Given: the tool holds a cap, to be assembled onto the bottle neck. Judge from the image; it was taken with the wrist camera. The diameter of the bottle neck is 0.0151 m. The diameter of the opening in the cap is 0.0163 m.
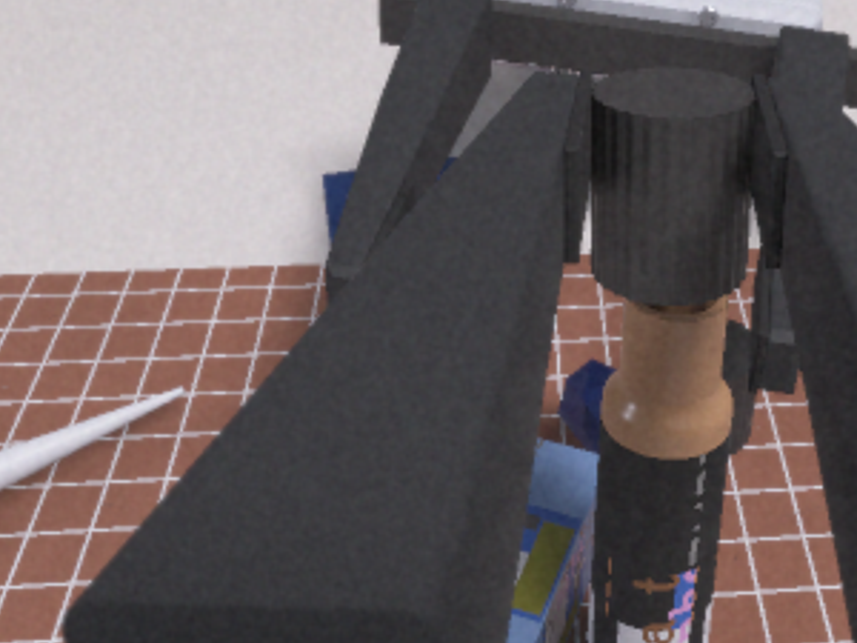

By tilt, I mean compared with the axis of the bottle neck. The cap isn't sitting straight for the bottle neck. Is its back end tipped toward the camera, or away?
Away
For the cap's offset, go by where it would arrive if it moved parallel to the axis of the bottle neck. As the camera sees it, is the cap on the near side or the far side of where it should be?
the near side
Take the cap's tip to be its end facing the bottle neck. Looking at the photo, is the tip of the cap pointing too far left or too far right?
It's pointing too far right.
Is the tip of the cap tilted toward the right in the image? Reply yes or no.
yes
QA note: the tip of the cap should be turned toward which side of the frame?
Left
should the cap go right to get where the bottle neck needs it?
yes
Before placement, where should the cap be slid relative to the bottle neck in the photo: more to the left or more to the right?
It should be slid more to the right.
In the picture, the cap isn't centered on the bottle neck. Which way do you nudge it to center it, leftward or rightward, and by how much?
Rightward, 1 mm
